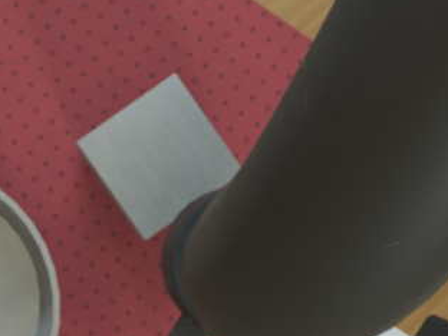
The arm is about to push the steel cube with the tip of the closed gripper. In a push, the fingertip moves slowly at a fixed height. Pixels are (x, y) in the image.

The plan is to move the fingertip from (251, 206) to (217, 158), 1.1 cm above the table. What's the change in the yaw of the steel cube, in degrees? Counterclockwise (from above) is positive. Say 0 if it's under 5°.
21
